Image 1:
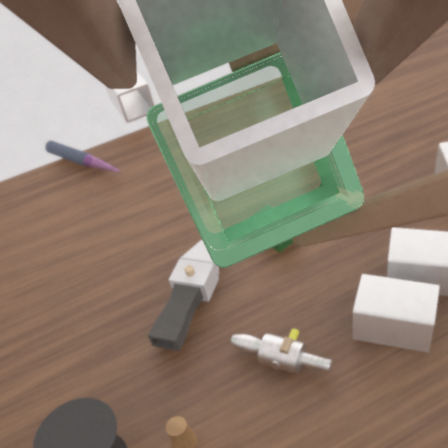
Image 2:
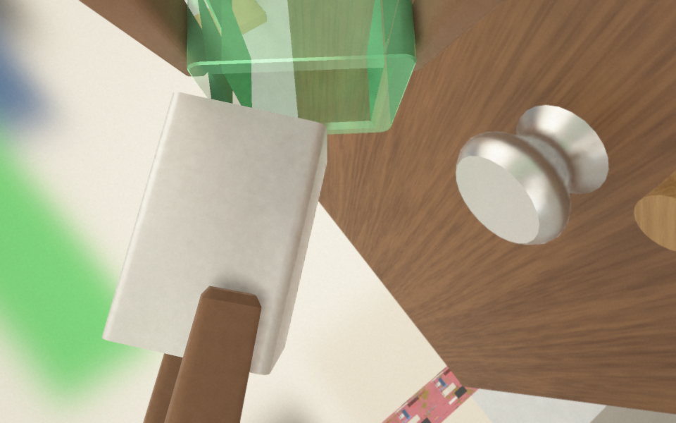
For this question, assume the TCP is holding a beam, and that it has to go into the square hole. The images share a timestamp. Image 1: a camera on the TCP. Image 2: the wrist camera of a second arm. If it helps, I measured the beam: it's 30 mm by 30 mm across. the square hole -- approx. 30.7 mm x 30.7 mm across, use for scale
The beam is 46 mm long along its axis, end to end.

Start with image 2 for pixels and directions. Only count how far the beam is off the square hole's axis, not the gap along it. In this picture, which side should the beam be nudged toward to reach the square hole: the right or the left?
It should be nudged toward the right.
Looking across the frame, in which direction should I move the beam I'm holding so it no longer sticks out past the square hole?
To the right.
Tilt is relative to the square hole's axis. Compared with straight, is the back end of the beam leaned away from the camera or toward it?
Away from the camera
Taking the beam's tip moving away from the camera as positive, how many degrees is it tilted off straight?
-2°
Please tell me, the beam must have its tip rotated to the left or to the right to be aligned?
To the left.
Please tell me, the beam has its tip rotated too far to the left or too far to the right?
Too far to the right.
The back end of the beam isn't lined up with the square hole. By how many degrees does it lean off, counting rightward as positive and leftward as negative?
-15°
